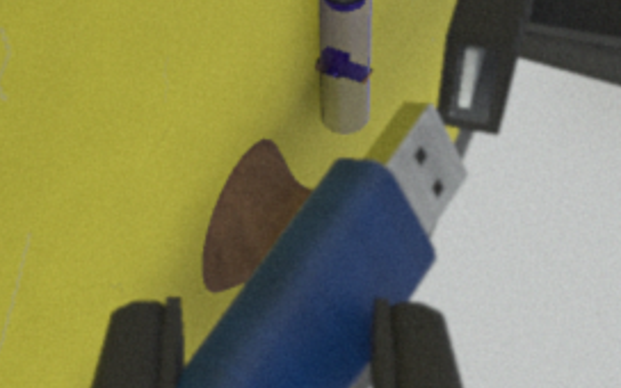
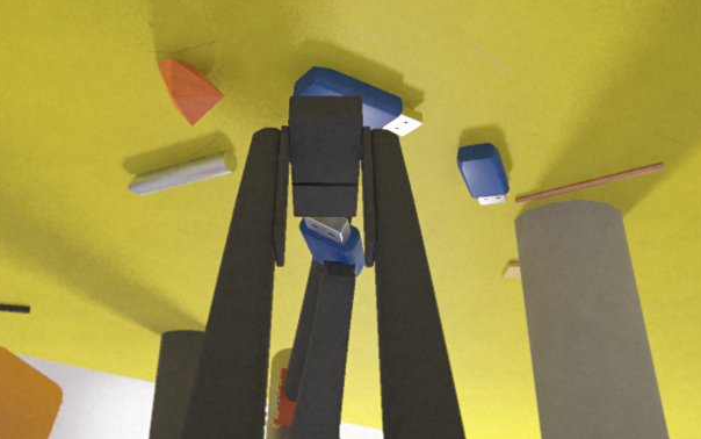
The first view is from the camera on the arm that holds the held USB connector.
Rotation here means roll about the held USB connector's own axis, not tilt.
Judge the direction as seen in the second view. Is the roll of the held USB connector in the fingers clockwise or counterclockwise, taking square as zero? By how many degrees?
clockwise, 33°

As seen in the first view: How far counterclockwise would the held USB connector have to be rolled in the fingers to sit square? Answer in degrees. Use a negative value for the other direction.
-33

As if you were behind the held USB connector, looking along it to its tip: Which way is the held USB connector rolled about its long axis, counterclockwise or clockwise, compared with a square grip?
counterclockwise

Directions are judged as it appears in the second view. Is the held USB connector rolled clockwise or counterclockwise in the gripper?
clockwise
